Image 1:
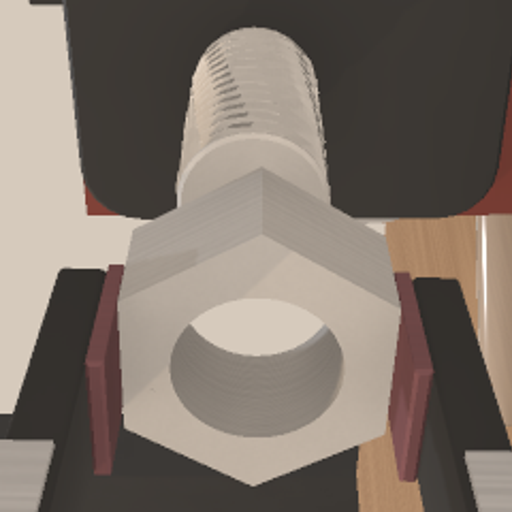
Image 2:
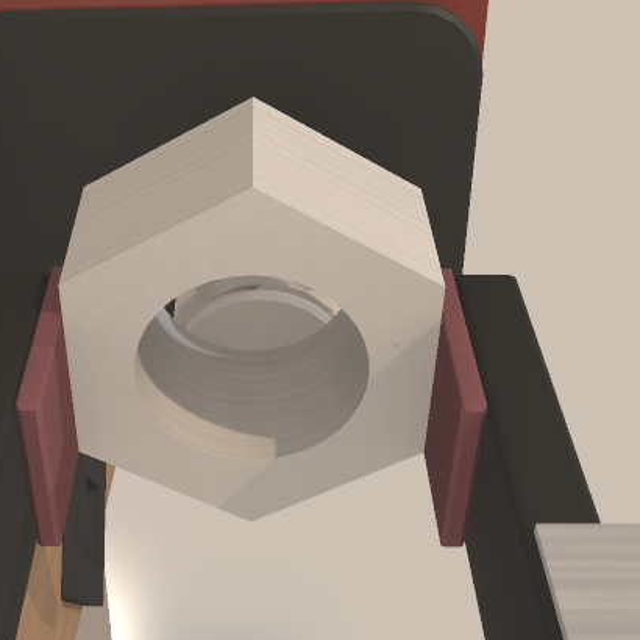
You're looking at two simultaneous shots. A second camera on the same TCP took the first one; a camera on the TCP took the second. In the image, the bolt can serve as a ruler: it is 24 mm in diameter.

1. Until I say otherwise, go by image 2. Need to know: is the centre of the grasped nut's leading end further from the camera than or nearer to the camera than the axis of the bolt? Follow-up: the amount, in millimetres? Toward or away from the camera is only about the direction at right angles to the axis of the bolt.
nearer, 15.5 mm
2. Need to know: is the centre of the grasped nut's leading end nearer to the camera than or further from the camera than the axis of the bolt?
nearer
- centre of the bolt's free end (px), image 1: [253, 205]
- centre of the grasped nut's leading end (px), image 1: [257, 293]
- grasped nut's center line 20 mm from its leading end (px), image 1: [257, 369]
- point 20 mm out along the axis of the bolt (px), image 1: [252, 275]
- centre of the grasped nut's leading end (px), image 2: [252, 268]
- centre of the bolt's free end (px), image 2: [260, 369]
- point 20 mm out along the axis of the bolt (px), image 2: [261, 477]
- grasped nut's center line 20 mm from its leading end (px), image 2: [252, 371]
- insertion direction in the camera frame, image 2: [-0.01, -0.60, 0.80]
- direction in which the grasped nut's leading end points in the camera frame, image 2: [-0.01, -0.60, 0.80]
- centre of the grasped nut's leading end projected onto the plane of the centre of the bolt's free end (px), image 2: [252, 267]
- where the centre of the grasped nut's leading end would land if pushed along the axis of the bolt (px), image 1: [257, 292]
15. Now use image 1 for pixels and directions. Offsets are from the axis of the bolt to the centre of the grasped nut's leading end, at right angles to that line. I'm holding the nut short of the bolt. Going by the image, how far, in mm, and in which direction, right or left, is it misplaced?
0.7 mm, right
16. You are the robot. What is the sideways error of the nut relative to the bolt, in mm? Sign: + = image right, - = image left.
+0.7 mm
